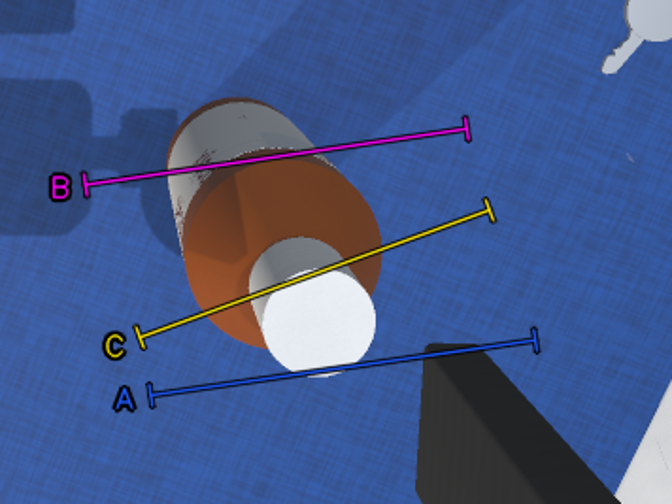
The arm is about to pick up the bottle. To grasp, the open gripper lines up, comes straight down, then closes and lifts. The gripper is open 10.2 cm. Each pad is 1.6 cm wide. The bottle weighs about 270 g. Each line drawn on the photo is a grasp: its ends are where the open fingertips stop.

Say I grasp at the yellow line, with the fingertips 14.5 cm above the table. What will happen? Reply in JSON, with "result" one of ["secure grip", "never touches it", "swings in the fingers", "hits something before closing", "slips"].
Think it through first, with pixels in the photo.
Open fingertips: (139, 337) and (489, 210)
Way in: clear.
The fingers overlap it by 2.7 cm from their tips.
Width at the pads: 2.8 cm
Once gripped, the pads press on it head-on.
Weight: about 270 g
Center of mass: (260, 211), 0.1 cm horizontally from the middle of where it's gripped
The pads can hold that.
Answer: {"result": "secure grip"}
